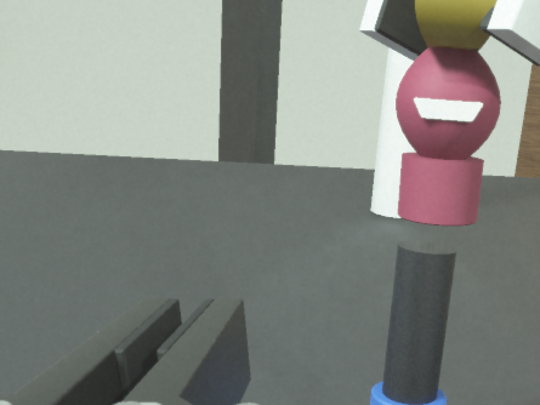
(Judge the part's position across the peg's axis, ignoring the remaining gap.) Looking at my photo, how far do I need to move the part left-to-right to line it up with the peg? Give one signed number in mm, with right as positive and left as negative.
-1.5 mm
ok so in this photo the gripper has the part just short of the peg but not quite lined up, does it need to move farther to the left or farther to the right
farther to the left
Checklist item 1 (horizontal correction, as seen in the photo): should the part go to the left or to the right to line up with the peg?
Left
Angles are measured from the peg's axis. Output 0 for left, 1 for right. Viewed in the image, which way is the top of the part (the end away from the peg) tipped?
0
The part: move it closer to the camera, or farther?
Farther
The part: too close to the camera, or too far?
Too close
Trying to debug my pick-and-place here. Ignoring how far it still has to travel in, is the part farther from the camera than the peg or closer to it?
Closer
